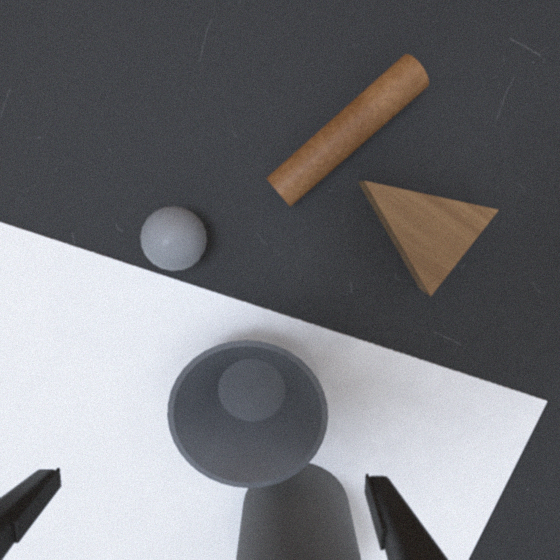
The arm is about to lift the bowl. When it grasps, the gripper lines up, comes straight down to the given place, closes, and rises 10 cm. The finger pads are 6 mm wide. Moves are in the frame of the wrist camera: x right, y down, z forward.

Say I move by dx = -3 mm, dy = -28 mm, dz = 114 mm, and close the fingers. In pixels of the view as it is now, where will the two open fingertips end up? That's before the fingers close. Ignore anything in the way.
(159, 334) and (319, 337)

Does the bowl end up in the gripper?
No

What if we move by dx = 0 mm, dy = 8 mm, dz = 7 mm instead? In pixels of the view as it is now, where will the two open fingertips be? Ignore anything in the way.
(72, 490) and (360, 495)

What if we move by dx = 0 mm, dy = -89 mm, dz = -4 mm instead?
(54, 176) and (367, 182)

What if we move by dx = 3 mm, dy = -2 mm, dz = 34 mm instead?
(116, 430) and (355, 434)
